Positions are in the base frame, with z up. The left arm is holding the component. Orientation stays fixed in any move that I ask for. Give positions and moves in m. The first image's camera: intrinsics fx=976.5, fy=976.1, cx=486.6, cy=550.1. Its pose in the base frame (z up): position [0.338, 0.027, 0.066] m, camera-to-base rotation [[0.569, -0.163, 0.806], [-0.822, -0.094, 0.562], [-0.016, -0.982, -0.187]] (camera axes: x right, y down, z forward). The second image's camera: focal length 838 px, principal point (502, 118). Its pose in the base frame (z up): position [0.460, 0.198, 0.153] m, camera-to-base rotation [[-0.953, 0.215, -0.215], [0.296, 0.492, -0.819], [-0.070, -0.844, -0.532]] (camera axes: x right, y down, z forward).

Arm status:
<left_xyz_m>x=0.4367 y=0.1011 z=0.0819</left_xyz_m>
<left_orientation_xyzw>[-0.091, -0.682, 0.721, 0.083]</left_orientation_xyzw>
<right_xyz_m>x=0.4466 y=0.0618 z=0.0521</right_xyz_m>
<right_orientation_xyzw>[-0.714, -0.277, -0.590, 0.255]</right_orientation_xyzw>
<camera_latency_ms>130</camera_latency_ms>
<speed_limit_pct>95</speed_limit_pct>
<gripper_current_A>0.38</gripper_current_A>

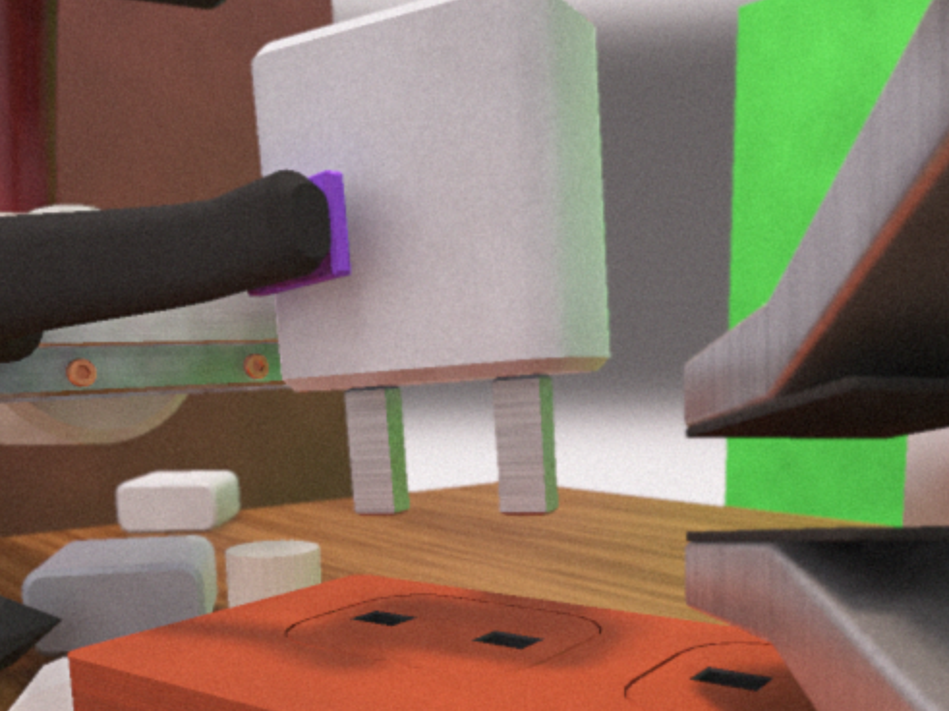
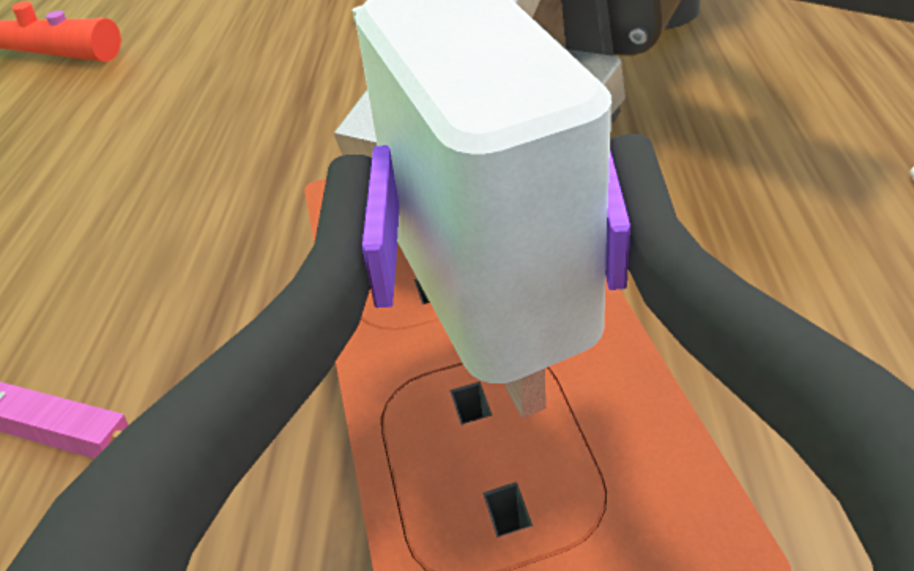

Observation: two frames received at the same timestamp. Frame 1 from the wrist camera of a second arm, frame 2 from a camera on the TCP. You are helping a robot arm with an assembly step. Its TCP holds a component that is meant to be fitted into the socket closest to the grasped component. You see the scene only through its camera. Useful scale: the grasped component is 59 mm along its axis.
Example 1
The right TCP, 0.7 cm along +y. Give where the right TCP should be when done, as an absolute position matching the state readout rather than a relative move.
x=0.4466 y=0.0688 z=0.0521
